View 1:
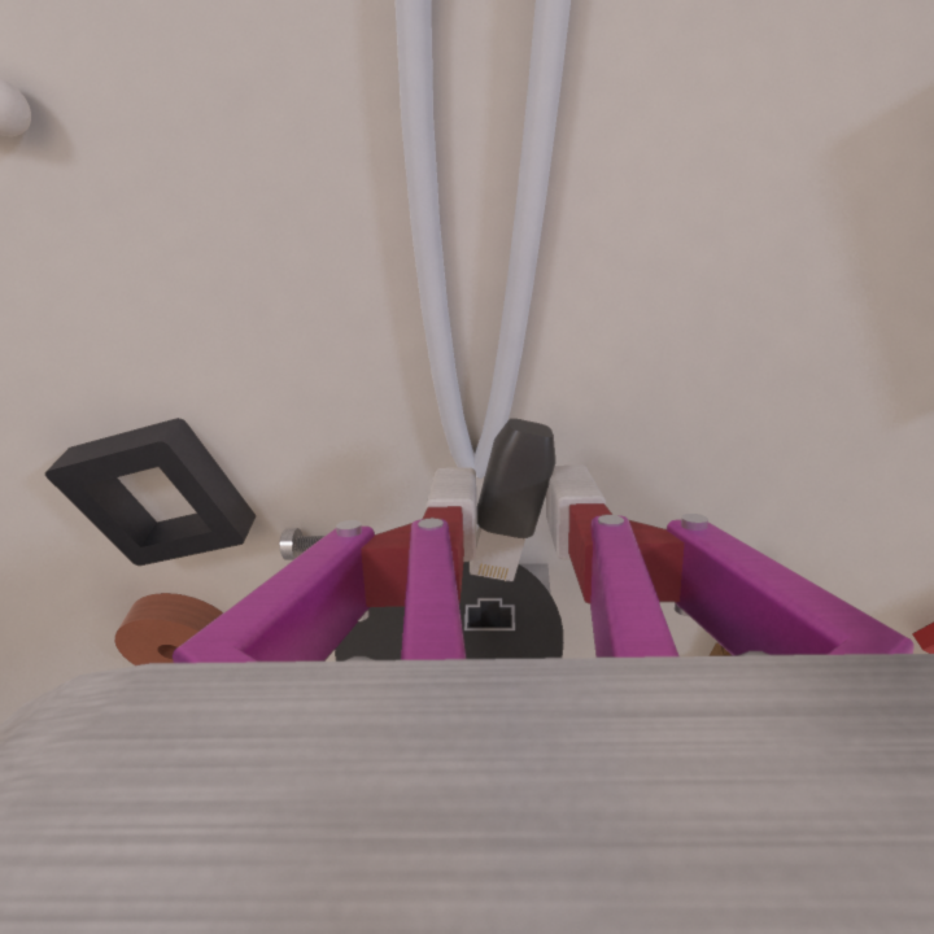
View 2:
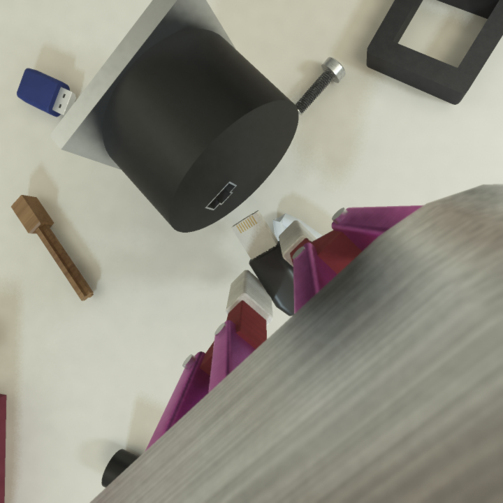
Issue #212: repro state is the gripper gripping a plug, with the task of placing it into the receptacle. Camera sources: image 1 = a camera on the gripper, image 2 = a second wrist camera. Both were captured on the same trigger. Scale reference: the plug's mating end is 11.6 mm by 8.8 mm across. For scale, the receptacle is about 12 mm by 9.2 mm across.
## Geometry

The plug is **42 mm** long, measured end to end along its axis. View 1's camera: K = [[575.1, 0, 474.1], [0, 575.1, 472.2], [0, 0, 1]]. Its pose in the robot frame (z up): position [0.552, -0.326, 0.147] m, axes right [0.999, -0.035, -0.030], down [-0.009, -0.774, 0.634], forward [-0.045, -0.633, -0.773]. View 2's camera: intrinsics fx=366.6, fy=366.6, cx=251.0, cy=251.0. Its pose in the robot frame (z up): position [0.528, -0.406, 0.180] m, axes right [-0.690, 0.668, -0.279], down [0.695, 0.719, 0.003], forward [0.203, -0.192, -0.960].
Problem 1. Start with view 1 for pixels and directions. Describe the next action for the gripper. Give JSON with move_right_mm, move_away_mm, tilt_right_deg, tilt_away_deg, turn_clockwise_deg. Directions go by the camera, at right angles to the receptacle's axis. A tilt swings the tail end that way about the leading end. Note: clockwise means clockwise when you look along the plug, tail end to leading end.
{"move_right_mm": -0.6, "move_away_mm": -7.2, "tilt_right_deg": -15, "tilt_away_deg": -15, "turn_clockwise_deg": 1}
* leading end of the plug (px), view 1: (490, 571)
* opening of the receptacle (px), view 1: (489, 617)
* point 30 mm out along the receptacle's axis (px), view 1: (487, 539)
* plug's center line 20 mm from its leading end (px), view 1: (508, 506)
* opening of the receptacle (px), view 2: (221, 196)
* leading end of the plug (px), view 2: (244, 218)
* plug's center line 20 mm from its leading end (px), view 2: (271, 261)
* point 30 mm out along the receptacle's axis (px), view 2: (275, 254)
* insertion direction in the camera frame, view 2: [-0.67, -0.72, 0.19]
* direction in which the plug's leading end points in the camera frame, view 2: [-0.53, -0.84, -0.11]
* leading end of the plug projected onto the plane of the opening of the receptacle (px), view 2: (227, 199)
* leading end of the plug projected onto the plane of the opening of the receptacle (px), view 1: (491, 596)

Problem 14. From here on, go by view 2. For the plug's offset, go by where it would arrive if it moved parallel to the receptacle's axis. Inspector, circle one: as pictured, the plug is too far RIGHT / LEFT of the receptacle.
Right

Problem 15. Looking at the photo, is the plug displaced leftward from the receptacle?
No

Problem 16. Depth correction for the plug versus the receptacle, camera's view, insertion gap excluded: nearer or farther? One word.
nearer

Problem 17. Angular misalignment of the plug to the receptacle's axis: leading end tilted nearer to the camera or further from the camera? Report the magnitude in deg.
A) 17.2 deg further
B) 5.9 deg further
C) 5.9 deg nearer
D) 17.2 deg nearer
D

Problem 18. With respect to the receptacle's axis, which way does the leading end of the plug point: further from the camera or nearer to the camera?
nearer
